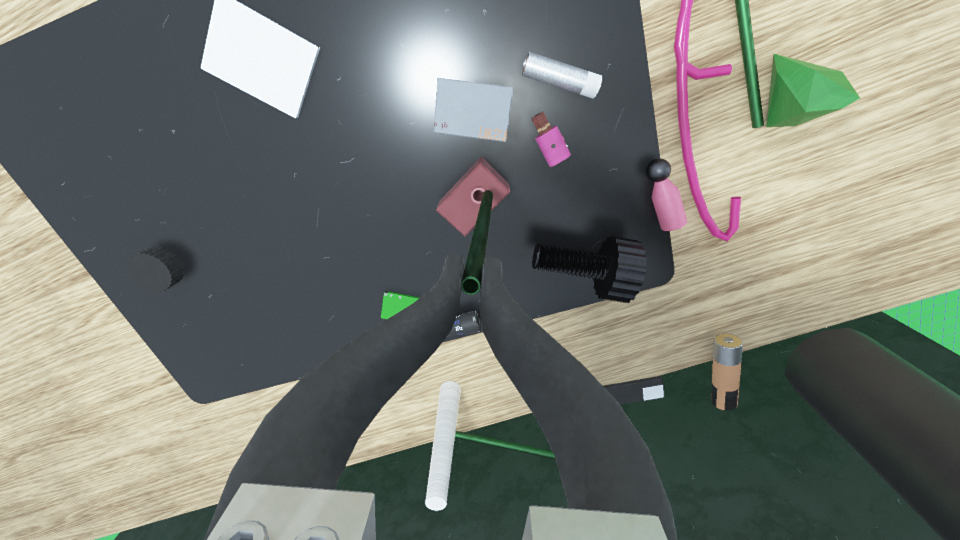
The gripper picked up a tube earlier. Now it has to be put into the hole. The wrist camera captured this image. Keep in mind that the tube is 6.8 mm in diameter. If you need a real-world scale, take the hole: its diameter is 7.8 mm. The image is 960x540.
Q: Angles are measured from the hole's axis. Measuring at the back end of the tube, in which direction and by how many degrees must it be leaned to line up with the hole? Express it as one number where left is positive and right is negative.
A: -2°
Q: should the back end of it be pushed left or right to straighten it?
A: right
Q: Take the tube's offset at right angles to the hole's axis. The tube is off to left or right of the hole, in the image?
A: Right
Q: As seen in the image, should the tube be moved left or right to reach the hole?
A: Left
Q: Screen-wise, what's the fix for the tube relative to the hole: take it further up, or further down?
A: Take it further down on the screen.
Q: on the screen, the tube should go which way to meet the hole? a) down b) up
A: a
